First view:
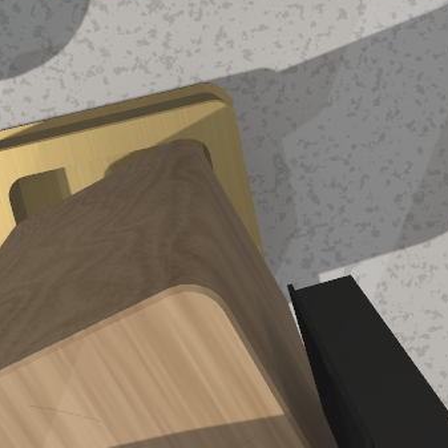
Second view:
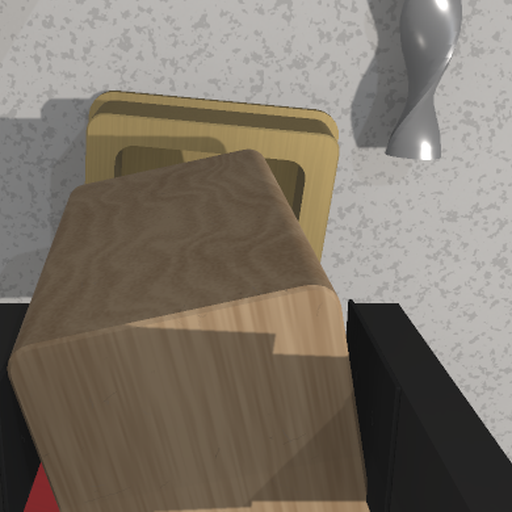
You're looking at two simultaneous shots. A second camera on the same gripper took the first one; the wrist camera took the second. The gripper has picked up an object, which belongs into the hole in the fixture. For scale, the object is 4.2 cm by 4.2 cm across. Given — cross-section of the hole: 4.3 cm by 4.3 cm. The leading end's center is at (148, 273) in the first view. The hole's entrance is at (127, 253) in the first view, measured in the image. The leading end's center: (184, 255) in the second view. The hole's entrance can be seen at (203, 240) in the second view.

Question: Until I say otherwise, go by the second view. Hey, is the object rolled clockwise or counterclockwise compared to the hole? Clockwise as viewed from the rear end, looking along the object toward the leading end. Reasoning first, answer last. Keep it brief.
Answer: Across its leading end, its midline runs from (93, 275) to (276, 235)
Matched to the hole, that would run from (90, 250) to (277, 260)
So it's rolled about 17° counterclockwise
So: counterclockwise
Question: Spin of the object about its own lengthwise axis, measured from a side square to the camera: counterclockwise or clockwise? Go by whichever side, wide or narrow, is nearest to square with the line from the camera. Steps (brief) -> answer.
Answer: Across its leading end, its midline runs from (93, 275) to (276, 235)
Square to the camera, that would run from (90, 264) to (277, 246)
So it's rolled about 8° counterclockwise
So: counterclockwise
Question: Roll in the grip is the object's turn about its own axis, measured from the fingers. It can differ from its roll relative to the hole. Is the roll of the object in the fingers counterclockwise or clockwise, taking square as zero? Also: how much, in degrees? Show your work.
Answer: Across its leading end, its midline runs from (93, 275) to (276, 235)
Square in the fingers, that would run from (90, 257) to (277, 253)
So it's rolled about 12° counterclockwise
So: counterclockwise, 12 deg
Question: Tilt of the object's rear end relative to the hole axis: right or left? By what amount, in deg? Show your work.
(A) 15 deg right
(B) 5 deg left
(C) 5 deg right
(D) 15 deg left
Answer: Leading end at (184, 255)
50 mm back along its center line: (198, 409)
If it were straight, that would be at (165, 411)
The difference has a component of 32.7 px right
At about 6.93 px/mm, that's 32.7 / 6.93 = 4.7 mm
Its rear end leans asin(4.7 / 50) = 5° that way, so its leading end points left
So: C
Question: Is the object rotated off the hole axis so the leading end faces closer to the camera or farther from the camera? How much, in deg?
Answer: farther, 1 deg
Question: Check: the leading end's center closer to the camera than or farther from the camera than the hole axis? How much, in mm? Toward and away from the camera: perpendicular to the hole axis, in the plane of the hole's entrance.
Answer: closer, 0.8 mm
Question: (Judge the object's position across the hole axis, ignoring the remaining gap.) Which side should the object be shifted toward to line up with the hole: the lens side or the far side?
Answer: the far side
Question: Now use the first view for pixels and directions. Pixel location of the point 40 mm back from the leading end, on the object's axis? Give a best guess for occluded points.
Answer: (134, 411)
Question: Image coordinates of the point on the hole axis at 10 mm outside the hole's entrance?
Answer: (128, 273)
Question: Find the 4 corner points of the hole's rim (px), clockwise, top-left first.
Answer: (3, 181), (205, 134), (246, 323), (55, 364)
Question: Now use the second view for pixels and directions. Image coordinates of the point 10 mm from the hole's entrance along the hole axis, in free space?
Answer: (201, 259)
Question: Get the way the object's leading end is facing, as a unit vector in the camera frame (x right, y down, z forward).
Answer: [-0.06, -0.34, 0.94]
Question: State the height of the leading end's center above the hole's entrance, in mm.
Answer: 10.2 mm
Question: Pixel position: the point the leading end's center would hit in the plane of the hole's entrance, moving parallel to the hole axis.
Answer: (187, 235)
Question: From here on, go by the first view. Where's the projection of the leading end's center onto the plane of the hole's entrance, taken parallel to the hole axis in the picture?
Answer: (145, 253)
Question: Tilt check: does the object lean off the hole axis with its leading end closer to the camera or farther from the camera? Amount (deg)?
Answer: closer, 2 deg
